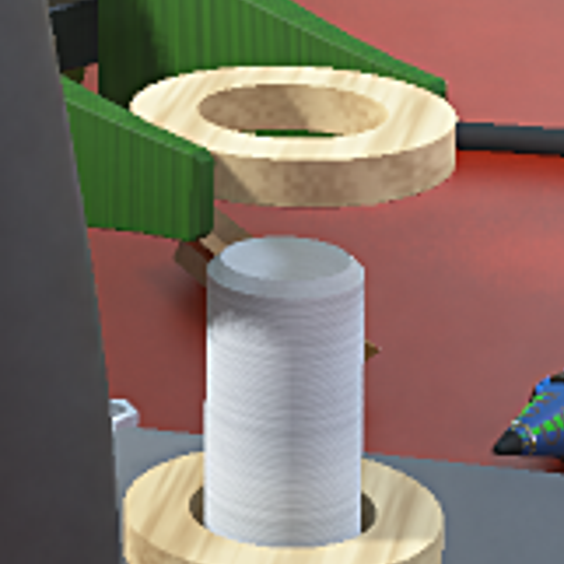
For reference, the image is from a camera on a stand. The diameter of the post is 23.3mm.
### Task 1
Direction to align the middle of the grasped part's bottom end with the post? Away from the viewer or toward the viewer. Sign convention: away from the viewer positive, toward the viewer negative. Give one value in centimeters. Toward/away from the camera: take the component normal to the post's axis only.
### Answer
-0.14
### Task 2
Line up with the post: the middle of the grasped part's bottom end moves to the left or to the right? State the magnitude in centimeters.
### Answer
Left, 0.06 cm
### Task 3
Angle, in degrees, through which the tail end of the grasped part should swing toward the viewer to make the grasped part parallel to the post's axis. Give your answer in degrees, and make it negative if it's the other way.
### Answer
0
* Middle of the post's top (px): (286, 258)
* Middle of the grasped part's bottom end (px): (291, 157)
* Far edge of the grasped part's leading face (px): (292, 111)
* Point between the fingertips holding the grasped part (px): (327, 159)
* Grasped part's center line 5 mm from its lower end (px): (292, 124)
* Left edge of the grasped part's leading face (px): (130, 151)
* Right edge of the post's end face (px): (351, 260)
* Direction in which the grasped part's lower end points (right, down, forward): [0.00, 0.99, 0.17]
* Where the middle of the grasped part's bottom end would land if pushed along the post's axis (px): (290, 255)
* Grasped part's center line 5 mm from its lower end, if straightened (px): (292, 124)
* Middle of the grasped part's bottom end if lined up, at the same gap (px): (287, 160)
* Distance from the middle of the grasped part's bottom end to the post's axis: 0.15 cm
